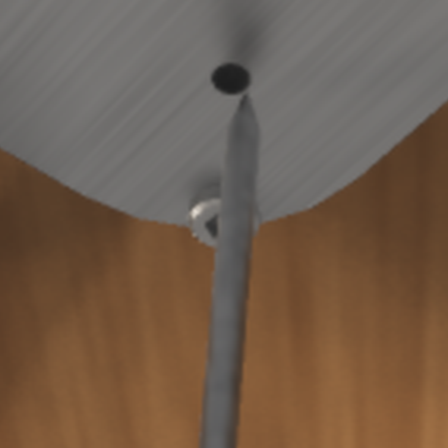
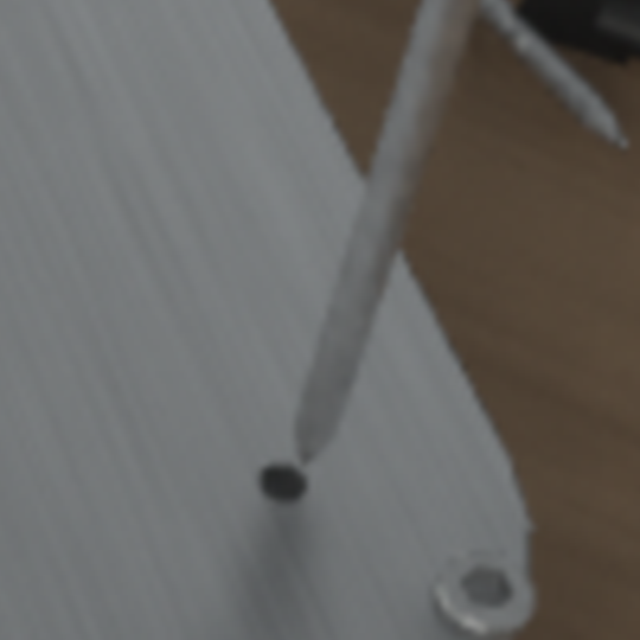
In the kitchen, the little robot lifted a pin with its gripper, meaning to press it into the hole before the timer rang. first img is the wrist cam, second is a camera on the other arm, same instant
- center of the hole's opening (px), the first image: x=231, y=79
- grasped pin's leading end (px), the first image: x=246, y=94
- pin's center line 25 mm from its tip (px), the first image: x=221, y=402
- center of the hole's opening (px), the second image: x=282, y=482
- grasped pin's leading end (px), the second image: x=303, y=463
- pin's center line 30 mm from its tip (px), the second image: x=431, y=62
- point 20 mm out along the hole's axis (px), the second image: x=351, y=216
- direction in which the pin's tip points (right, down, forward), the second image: [-0.06, 0.50, 0.87]
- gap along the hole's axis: 0.9 mm
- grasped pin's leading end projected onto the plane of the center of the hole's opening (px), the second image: x=300, y=474
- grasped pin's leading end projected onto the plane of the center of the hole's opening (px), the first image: x=246, y=85
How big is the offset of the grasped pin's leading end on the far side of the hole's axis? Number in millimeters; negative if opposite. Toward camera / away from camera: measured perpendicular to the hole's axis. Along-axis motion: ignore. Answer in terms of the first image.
0.4
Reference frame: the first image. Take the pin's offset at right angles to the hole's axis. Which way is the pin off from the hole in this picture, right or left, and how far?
Right, 1.0 mm
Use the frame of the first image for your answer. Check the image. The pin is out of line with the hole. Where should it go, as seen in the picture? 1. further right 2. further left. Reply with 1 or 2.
2
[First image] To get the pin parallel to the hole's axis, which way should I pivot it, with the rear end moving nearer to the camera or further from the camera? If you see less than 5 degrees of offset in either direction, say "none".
none
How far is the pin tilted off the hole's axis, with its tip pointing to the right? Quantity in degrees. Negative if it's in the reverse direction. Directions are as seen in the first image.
3
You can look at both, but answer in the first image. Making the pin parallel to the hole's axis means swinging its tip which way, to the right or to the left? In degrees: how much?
left, 3 degrees
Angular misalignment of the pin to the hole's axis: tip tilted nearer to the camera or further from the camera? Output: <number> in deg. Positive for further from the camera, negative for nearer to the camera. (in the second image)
3
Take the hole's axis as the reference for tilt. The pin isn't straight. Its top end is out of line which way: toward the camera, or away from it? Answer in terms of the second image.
toward
